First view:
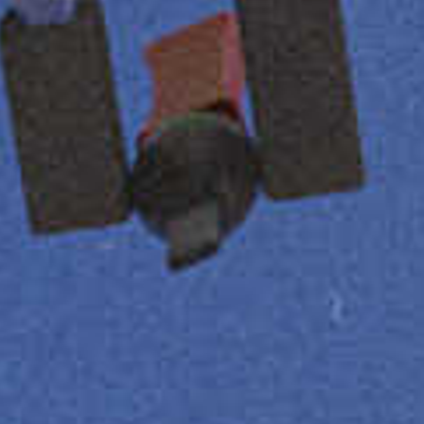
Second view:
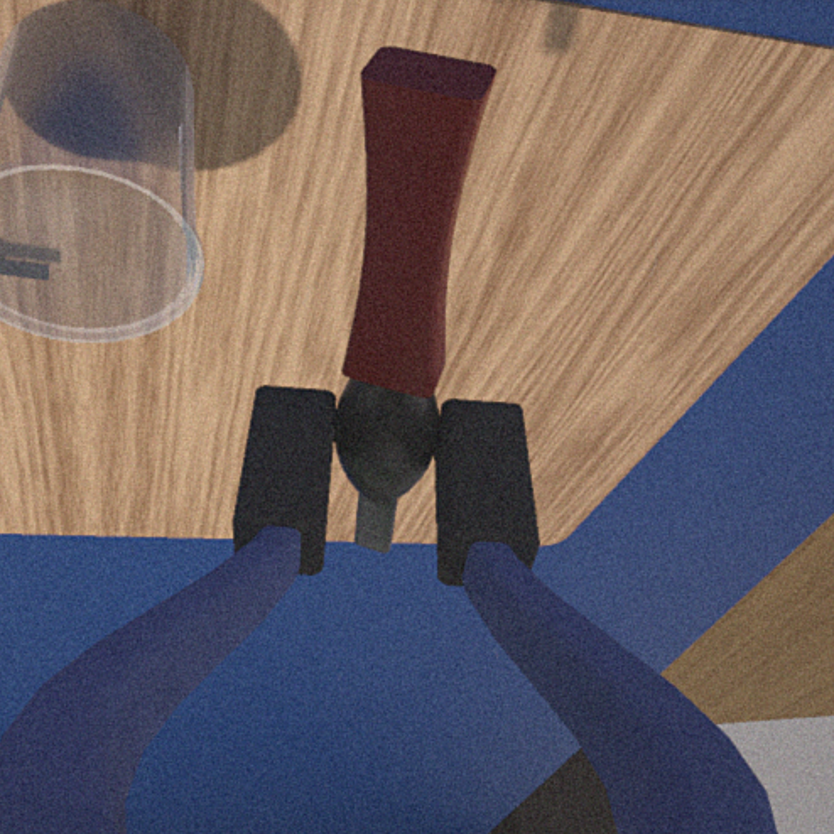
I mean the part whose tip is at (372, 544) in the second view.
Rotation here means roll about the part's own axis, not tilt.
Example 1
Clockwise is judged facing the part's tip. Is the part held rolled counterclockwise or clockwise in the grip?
counterclockwise
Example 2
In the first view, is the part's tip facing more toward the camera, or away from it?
toward
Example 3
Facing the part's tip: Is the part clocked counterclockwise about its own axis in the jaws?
yes
